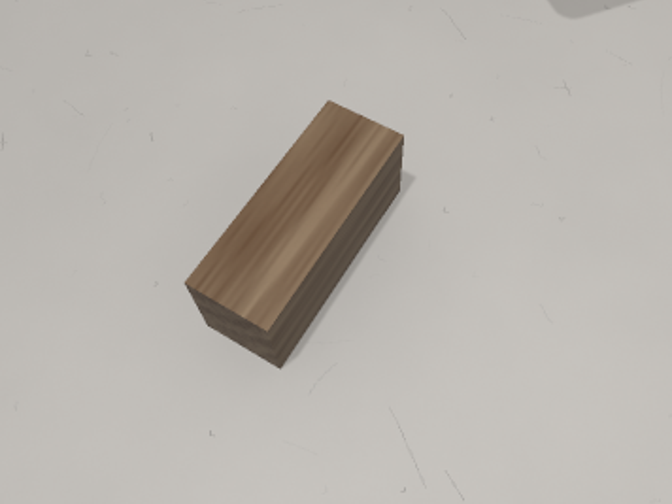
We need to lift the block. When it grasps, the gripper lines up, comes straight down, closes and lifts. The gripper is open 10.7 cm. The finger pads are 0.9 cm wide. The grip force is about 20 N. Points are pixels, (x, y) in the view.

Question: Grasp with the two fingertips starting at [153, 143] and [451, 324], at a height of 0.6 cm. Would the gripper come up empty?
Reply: No
